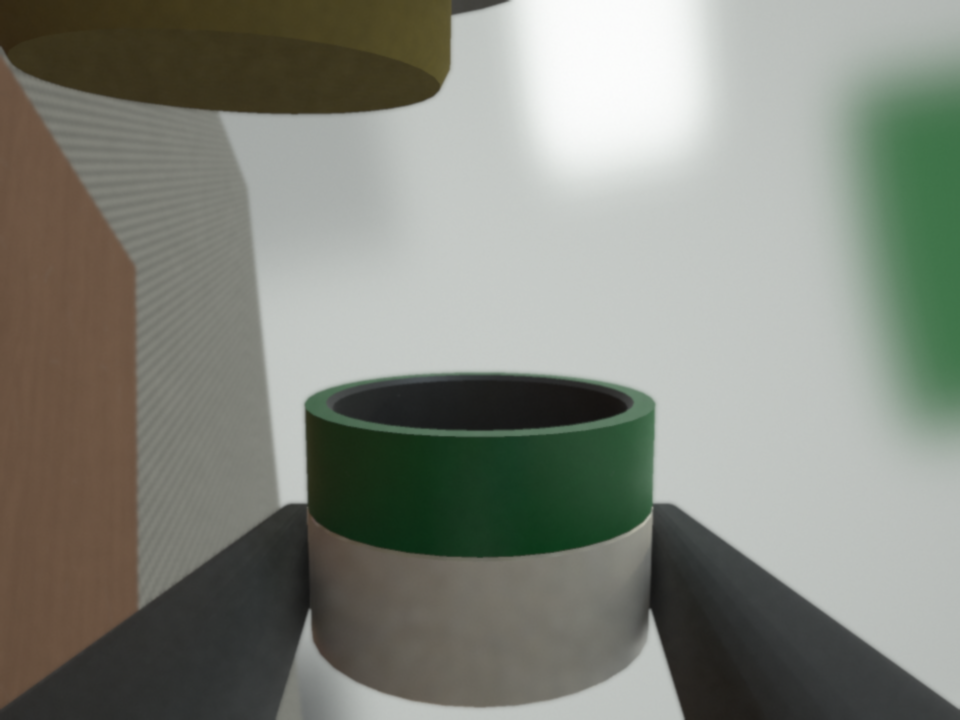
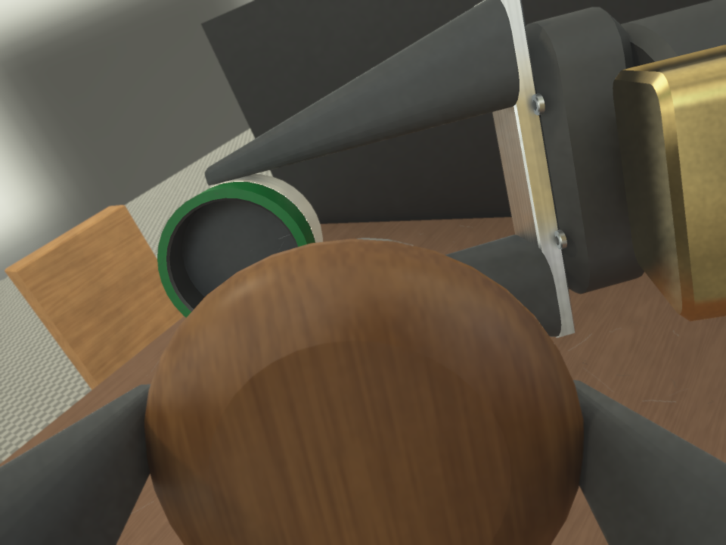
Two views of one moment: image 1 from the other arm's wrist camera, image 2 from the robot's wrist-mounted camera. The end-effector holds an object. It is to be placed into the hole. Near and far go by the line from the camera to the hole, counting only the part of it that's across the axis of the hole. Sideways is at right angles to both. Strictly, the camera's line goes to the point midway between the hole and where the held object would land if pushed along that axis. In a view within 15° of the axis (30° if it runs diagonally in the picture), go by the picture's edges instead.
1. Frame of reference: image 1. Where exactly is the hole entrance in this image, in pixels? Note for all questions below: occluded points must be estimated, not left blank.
(480,397)

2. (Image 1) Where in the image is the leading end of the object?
(239,82)

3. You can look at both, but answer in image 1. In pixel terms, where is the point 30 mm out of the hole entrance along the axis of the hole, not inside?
(480,97)

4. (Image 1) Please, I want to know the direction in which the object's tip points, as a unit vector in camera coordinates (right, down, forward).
[-0.02, 0.99, 0.14]

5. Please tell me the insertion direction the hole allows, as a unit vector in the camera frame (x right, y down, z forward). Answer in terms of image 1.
[0.00, 0.99, 0.13]

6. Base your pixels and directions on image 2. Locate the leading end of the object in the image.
(370,344)

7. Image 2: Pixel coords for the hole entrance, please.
(234,266)

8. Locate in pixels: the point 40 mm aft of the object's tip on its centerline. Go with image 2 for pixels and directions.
(359,467)

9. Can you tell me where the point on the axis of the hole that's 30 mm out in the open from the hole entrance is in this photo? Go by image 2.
(193,312)

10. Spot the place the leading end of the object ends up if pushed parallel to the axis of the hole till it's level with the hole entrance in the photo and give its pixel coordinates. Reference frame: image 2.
(374,299)

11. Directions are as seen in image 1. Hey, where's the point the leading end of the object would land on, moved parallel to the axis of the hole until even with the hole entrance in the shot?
(254,475)

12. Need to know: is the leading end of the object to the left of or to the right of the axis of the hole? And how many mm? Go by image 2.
right, 33 mm

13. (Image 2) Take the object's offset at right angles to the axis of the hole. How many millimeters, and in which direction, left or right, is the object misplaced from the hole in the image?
33 mm, right

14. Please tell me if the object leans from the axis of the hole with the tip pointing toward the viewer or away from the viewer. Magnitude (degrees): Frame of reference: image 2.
away, 1°

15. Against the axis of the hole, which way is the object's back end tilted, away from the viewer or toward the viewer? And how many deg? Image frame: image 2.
toward, 1°

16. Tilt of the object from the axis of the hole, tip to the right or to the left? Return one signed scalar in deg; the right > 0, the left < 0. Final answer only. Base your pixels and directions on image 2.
0

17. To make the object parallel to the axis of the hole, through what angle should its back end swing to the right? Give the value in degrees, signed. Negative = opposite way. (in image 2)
0

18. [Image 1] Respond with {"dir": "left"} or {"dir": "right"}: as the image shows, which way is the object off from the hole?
{"dir": "left"}

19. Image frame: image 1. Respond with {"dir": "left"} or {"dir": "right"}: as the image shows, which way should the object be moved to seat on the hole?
{"dir": "right"}
